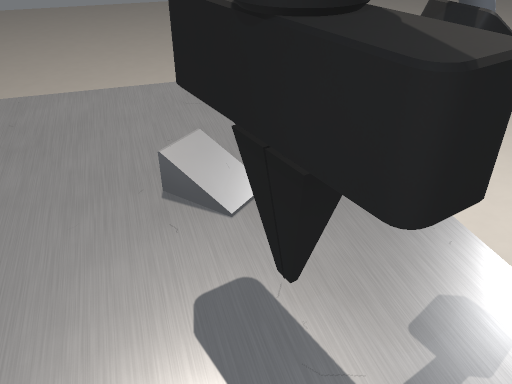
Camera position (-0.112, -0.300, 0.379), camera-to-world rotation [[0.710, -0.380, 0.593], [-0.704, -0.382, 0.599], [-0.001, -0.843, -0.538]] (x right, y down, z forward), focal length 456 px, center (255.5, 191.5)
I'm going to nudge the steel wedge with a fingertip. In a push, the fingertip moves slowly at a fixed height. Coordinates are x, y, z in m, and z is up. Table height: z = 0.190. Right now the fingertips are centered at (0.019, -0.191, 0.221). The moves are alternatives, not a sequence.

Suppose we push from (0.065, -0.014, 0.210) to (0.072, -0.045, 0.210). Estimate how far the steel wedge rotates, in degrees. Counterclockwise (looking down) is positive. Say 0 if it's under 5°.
0

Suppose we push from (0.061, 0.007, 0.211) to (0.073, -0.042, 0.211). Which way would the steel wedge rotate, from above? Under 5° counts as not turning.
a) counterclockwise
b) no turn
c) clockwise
b

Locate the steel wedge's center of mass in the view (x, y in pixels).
(204, 172)

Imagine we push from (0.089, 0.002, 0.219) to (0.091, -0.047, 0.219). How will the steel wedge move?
It slides, and turns clockwise by about 30° (seen from above).

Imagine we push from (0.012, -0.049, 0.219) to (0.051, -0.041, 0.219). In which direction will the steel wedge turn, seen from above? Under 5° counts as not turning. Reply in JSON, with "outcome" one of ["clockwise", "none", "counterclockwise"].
{"outcome": "clockwise"}

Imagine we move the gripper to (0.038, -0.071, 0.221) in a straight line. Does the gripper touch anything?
No
